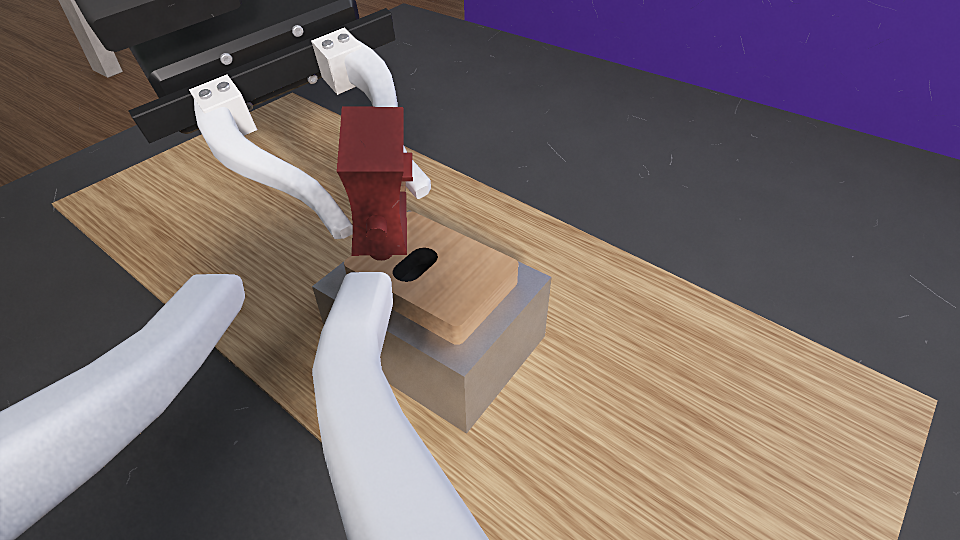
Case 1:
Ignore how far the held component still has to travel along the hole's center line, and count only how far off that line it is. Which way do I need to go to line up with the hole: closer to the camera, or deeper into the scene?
Deeper into the scene.
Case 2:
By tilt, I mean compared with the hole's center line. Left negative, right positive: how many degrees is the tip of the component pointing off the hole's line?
-3°
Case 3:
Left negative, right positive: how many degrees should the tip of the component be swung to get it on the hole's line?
3°
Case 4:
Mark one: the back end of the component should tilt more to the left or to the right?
left
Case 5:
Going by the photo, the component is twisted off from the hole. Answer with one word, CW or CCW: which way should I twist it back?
CW
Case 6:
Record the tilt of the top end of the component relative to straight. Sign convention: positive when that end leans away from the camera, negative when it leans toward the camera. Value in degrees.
-11°
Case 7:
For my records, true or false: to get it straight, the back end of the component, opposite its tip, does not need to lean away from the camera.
False
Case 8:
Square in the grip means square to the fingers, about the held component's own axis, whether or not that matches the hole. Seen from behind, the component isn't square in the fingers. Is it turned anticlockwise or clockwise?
clockwise
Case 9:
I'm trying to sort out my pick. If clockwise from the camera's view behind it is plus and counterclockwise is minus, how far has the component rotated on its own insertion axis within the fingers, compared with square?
31°
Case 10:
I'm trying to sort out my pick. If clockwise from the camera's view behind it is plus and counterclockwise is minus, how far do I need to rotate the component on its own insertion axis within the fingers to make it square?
-31°
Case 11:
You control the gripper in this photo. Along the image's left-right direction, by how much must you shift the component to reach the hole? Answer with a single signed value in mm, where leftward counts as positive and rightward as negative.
-13.3 mm
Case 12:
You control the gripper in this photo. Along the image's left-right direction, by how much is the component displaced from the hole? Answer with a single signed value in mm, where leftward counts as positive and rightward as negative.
+13.3 mm
